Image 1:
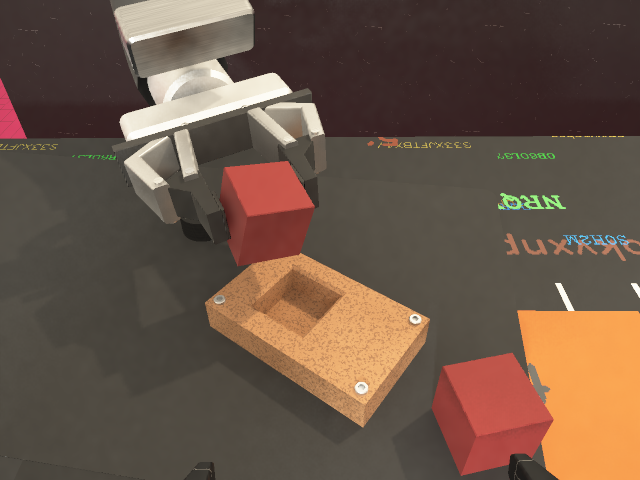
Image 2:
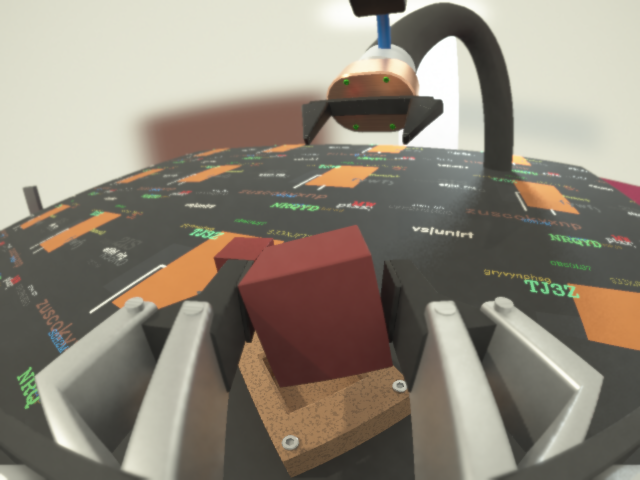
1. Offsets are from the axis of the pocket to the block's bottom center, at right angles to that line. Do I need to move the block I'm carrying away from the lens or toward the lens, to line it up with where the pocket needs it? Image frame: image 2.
I need to move it away from the lens.

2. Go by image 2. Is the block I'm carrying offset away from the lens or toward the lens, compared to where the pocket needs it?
It's offset toward the lens.

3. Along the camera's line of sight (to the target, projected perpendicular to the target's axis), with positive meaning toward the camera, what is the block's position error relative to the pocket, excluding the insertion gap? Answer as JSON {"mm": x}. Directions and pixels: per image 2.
{"mm": 19.9}

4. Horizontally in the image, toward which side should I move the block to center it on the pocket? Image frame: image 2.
The left.

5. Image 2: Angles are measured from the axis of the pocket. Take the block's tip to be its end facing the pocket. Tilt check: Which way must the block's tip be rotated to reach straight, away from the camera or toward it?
The tip must be rotated 12° away from the camera.

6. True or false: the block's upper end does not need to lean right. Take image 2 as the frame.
false

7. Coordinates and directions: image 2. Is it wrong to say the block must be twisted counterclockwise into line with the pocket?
No

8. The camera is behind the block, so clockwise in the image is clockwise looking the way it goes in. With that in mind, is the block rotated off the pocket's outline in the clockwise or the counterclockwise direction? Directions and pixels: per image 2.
It's rotated off in the clockwise direction.

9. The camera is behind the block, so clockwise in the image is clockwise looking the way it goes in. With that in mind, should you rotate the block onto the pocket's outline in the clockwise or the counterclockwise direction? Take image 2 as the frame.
Rotate it in the counterclockwise direction.
